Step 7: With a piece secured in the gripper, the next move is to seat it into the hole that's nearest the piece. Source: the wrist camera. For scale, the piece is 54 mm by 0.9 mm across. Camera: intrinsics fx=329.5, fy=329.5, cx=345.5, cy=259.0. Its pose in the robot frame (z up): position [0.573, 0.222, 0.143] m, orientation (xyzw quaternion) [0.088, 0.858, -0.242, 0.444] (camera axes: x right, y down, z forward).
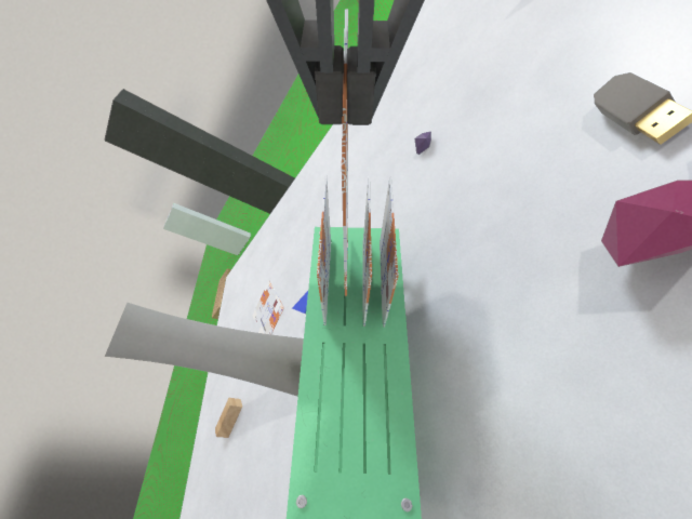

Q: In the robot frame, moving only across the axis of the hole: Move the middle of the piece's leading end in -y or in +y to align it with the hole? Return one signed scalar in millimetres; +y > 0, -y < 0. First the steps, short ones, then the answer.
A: Move right ≈ -0.3 mm, along [-0.59, -0.06, -0.81]
Move away from the camera ≈ -2.5 mm, along [0.08, -1.00, 0.02]
y: -0.3 × -0.06 + -2.5 × -1.0 = 2.5 mm
Final answer: 2.5
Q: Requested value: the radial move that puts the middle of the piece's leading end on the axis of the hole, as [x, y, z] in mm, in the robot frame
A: [0.0, 2.5, 0.2]
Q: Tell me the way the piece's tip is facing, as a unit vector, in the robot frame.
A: [0.80, -0.09, -0.59]
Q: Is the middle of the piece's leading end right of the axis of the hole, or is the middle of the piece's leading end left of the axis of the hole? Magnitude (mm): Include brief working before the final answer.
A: Tip at [346, 241], hole at [345, 279]
Gap along the axis ≈ 32.5 mm
Pushed straight in, it lands at [346, 275]
Its miss has a component of 0.6 px right
Scale that way ≈ 1.79 px/mm
Offset = 0.6 / 1.79 = 0.3 mm
Final answer: right, 0.3 mm
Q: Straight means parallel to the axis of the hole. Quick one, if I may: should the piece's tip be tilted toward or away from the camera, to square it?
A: Toward
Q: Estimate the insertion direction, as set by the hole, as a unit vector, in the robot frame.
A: [0.80, 0.05, -0.59]
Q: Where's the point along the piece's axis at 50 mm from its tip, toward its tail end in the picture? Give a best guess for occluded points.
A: [346, 173]
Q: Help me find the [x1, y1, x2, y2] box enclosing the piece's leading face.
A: [344, 196, 348, 292]
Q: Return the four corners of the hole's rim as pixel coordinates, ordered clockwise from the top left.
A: [345, 241], [348, 241], [345, 324], [343, 324]
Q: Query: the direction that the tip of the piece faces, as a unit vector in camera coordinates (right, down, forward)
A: [0.01, 0.41, 0.91]
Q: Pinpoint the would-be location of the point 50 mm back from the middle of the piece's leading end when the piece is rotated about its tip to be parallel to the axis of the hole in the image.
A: [347, 158]
